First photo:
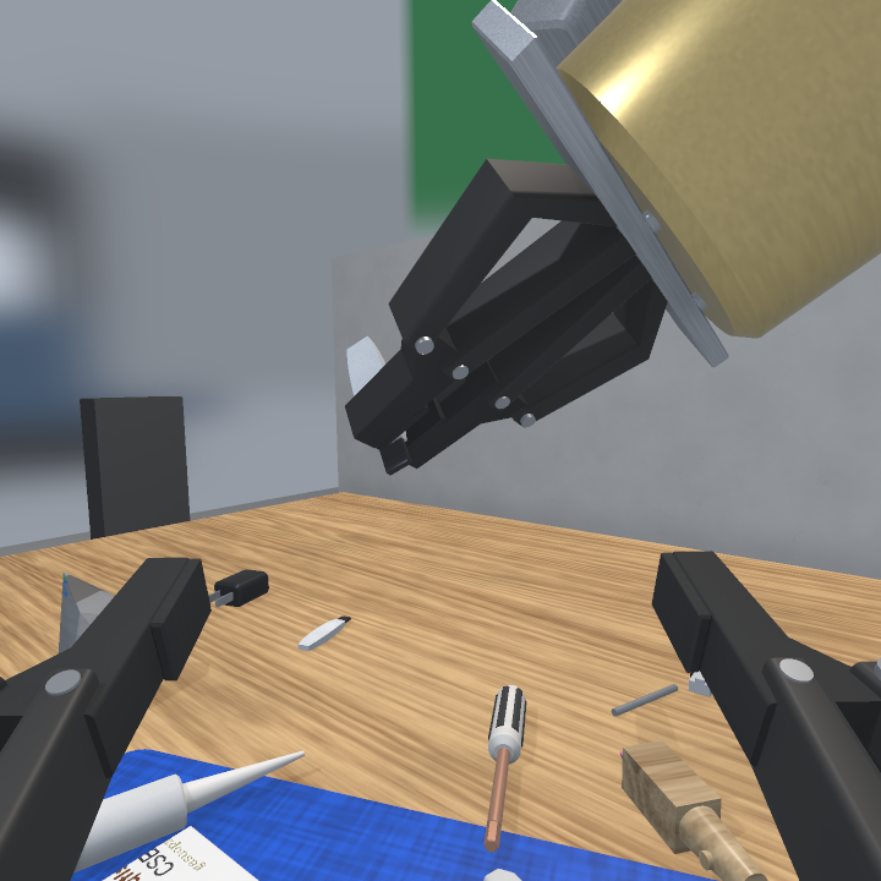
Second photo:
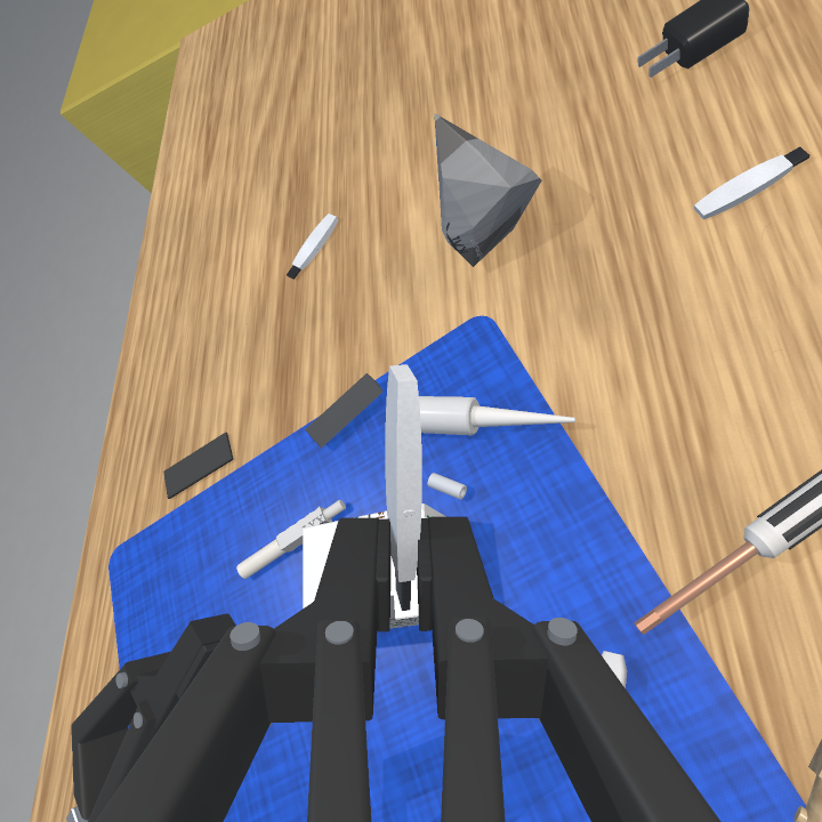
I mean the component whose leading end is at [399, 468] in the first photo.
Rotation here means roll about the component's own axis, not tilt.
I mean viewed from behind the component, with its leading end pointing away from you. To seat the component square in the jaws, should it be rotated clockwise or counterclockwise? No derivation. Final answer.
Clockwise
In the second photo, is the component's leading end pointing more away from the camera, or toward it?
Away
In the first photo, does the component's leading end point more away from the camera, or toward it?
Toward
